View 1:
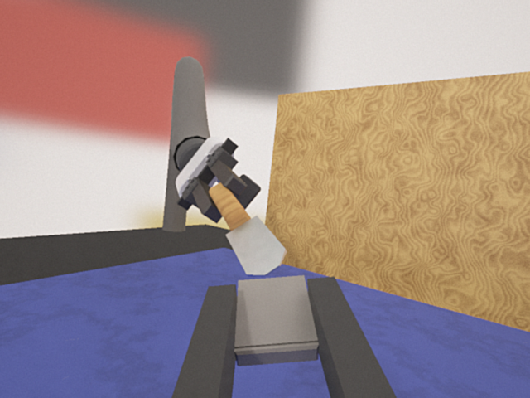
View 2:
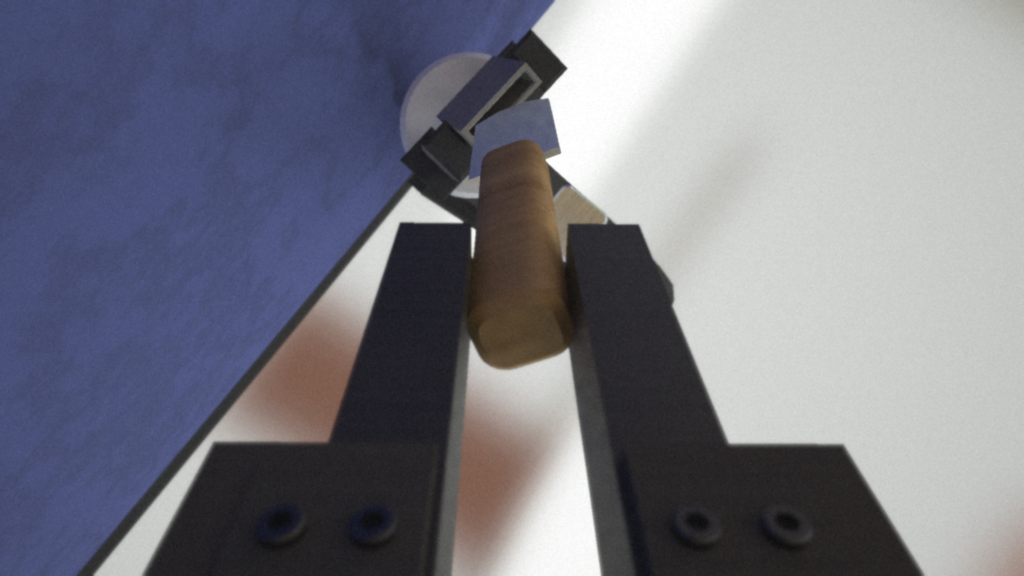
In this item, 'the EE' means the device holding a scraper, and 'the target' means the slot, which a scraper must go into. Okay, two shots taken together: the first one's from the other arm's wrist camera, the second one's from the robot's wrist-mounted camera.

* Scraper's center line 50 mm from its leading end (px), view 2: (514, 157)
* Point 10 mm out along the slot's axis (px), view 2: (511, 110)
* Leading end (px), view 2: (512, 108)
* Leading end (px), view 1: (272, 270)
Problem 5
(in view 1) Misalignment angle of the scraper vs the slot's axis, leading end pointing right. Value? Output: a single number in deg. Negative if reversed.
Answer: +19
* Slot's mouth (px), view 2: (501, 106)
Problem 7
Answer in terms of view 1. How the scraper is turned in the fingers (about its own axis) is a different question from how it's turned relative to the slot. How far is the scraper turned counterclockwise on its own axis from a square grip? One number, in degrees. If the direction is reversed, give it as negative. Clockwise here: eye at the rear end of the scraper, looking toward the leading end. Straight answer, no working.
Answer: +22
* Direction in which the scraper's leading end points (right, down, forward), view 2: [-0.01, -0.50, 0.87]
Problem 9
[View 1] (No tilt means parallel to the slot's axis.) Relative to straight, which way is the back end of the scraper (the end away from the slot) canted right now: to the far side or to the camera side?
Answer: Far side
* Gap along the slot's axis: 1.02 cm
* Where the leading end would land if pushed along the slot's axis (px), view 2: (503, 104)
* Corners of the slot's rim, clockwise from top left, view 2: (525, 71), (534, 81), (478, 141), (468, 131)
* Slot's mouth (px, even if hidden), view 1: (271, 284)
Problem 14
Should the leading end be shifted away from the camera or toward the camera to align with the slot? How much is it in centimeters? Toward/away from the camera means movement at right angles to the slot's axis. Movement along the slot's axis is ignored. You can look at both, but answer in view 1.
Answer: Toward, 0.02 cm
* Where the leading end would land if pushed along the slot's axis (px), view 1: (273, 284)
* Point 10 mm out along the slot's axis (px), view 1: (270, 270)
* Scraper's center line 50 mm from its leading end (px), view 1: (245, 230)
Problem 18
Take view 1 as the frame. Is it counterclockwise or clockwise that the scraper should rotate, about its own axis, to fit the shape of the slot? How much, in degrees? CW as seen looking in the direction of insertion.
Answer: Counterclockwise, 21°
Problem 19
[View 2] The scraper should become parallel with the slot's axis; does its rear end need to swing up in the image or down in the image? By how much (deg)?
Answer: Up, 14°
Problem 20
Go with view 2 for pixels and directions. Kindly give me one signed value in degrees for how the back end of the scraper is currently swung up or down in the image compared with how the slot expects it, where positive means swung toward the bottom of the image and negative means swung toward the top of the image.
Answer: +14°
